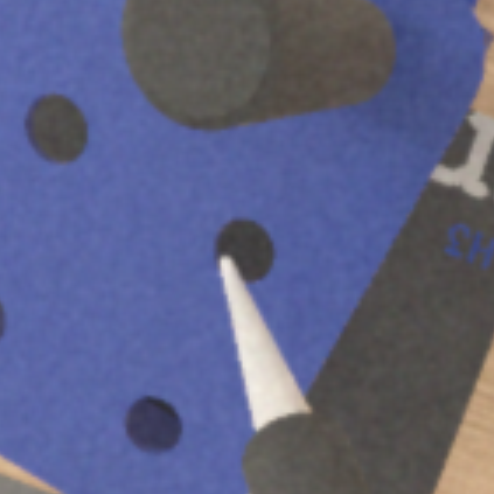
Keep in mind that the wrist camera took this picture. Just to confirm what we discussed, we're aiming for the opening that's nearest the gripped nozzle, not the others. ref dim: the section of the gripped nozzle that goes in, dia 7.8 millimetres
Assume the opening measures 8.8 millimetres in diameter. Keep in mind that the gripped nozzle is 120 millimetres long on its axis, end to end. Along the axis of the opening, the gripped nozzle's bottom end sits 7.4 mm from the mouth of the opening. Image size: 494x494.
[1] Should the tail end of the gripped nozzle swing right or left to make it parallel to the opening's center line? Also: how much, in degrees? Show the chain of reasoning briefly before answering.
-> Tip at (226, 262)
30 mm back along its center line: (272, 392)
If it were straight, that would be at (165, 297)
The difference has a component of 90.9 px right
At about 8.31 px/mm, that's 90.9 / 8.31 = 10.9 mm
Its tail end leans asin(10.9 / 30) = 21° that way, so its tip points left
So: 21 deg left

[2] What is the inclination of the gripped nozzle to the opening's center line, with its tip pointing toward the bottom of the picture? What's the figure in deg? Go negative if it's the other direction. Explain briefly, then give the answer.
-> Tip at (226, 262)
30 mm back along its center line: (272, 392)
If it were straight, that would be at (165, 297)
The difference has a component of 101.2 px toward the bottom of the picture
At about 8.69 px/mm, that's 101.2 / 8.69 = 11.6 mm
Its tail end leans asin(11.6 / 30) = 23° that way, so its tip points toward the top of the picture
So: -23

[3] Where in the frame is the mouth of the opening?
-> (243, 251)

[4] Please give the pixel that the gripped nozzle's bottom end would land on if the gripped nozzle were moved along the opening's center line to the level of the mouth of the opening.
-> (238, 254)
